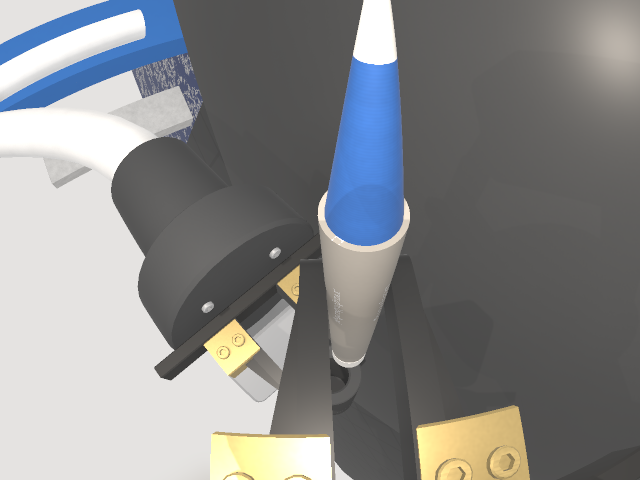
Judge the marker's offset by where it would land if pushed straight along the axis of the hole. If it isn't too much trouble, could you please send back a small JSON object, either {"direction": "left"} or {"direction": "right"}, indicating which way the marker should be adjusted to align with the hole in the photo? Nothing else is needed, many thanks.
{"direction": "left"}
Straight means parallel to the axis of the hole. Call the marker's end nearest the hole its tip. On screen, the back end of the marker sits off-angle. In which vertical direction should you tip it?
Up
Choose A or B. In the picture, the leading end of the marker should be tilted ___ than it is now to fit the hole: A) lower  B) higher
A
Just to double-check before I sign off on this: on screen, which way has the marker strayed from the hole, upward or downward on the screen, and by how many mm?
Upward, 6.8 mm
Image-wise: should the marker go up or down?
Down
